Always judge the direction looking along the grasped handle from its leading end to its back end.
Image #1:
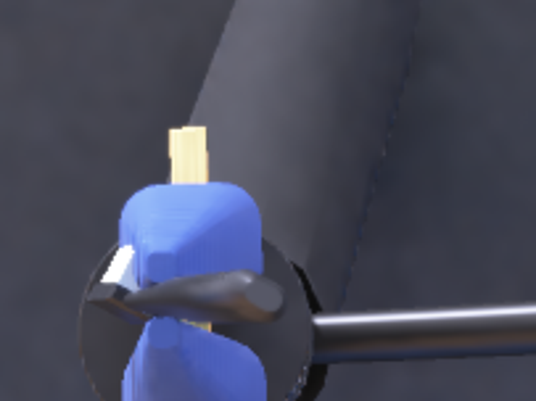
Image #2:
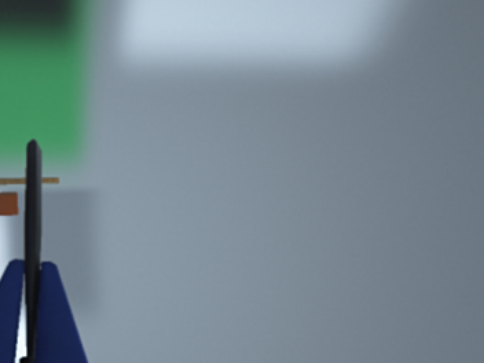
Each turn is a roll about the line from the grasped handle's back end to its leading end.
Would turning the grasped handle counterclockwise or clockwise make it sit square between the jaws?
counterclockwise
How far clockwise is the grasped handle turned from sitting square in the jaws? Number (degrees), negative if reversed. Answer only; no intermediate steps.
29
